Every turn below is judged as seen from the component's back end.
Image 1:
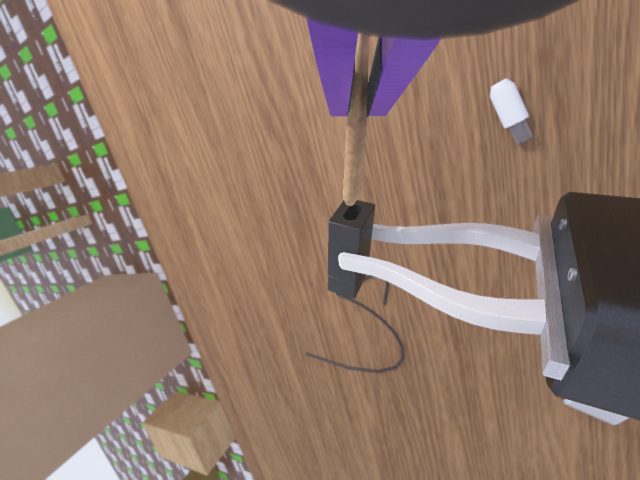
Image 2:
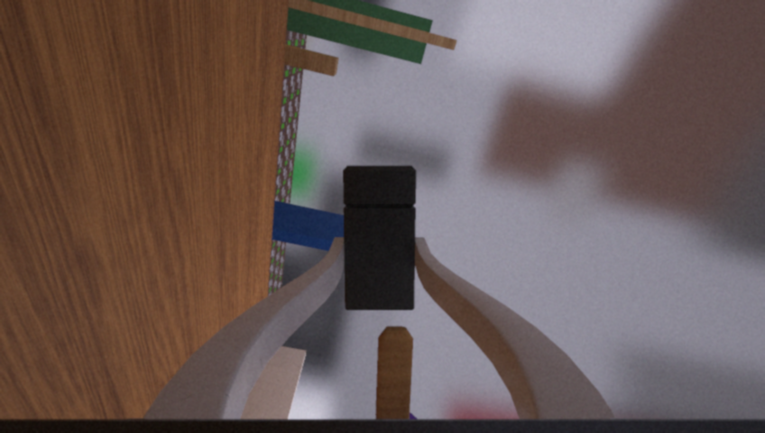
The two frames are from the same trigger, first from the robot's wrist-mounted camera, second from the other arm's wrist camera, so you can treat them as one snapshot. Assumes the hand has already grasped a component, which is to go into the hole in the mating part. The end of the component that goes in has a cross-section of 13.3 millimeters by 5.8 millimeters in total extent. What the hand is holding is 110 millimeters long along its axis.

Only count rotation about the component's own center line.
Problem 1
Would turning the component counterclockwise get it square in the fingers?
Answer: yes
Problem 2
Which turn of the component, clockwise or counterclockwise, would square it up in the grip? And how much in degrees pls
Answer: counterclockwise, 22 degrees
